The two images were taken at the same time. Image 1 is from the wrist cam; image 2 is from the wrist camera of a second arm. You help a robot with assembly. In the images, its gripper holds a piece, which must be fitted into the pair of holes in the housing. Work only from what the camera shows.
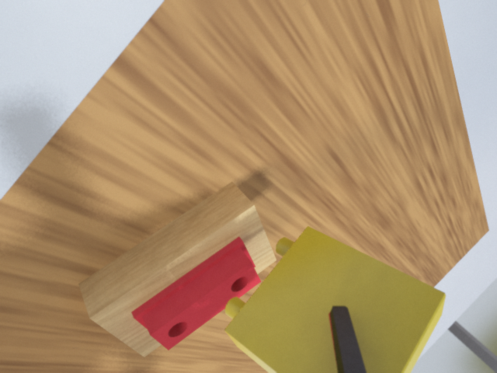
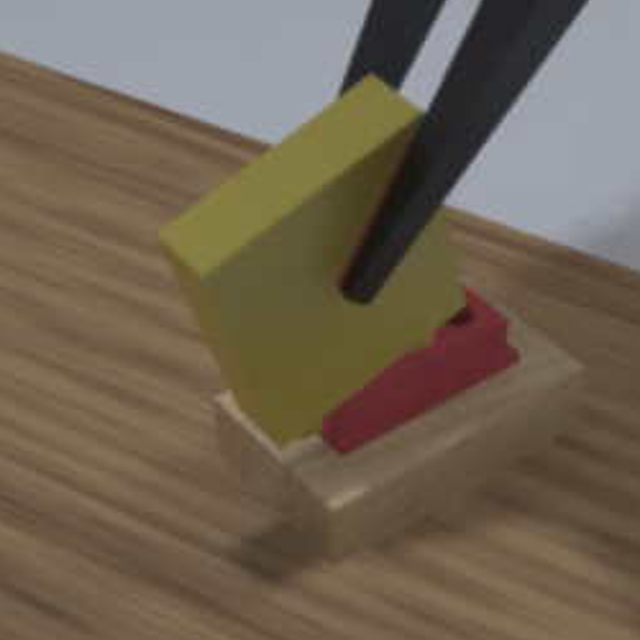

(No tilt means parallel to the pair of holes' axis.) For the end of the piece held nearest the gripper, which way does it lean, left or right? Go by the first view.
right

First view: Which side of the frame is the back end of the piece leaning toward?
Right

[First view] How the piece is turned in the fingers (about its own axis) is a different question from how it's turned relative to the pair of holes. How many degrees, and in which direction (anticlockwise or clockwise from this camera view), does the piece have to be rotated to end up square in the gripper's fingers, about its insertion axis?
12°, clockwise

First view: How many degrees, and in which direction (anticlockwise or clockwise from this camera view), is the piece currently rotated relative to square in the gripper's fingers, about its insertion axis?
12°, anticlockwise

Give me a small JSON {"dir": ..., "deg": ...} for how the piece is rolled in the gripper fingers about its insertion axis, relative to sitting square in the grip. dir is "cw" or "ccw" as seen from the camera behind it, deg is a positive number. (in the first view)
{"dir": "ccw", "deg": 12}

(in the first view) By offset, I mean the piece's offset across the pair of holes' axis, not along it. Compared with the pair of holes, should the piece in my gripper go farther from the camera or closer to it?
It should go farther from the camera.

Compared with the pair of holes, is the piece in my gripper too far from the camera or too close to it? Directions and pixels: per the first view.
It's too close to the camera.

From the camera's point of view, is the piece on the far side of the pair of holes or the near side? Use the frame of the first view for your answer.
The near side

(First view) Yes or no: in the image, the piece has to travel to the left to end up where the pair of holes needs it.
Yes
